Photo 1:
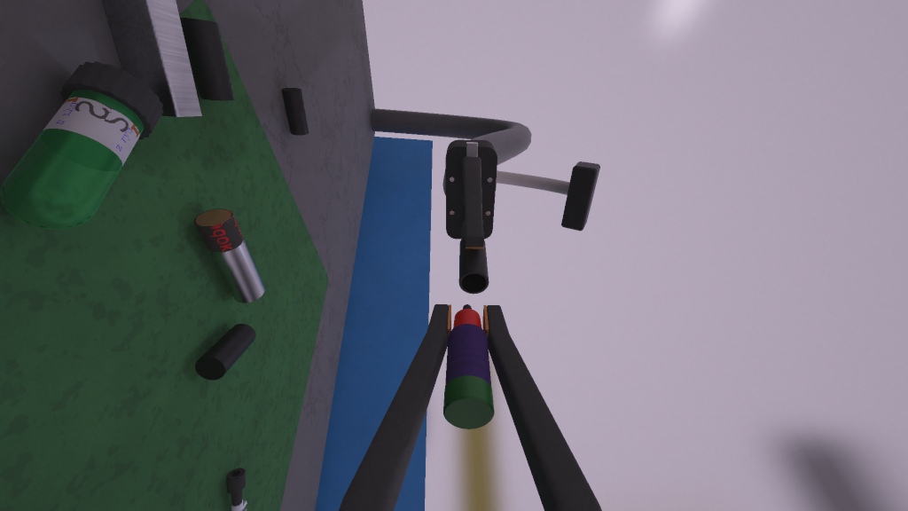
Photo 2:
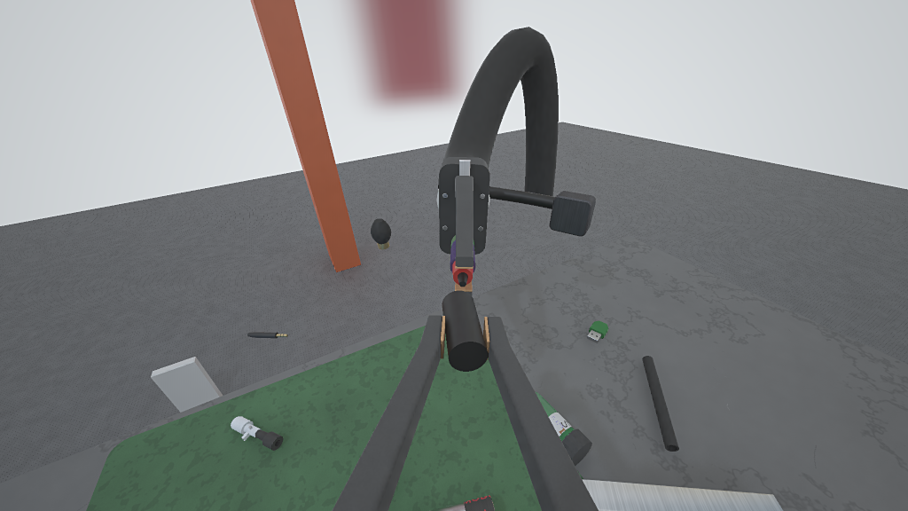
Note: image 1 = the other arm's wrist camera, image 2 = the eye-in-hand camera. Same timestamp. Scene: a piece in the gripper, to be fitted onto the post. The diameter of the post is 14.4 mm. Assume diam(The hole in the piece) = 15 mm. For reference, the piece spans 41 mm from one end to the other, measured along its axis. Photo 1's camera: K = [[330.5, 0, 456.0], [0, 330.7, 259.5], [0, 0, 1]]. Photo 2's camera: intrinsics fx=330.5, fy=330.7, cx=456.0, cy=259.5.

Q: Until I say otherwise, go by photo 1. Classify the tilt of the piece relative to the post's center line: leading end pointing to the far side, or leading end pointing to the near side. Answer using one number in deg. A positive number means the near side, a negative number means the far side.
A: -7
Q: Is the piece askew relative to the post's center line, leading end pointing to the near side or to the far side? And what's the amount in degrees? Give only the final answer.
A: Far side, 7°
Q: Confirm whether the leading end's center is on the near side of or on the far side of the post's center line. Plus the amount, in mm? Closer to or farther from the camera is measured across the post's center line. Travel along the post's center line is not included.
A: Far side, 3.1 mm
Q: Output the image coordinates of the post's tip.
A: (467, 307)
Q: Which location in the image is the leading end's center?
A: (473, 283)
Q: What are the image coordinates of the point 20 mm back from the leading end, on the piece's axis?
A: (473, 263)
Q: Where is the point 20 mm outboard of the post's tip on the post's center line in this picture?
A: (466, 286)
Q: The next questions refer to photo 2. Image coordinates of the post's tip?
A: (462, 284)
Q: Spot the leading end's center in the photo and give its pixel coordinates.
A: (458, 303)
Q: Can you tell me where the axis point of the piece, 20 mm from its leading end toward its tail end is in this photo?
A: (462, 326)
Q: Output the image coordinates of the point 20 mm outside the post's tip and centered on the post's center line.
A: (462, 302)
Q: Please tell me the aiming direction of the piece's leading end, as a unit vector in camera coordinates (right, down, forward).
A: [-0.11, -0.46, 0.88]
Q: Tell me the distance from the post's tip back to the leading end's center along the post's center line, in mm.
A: 27.6 mm
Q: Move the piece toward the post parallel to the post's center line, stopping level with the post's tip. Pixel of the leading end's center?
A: (458, 278)
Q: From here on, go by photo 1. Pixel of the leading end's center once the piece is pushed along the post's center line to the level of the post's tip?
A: (475, 312)
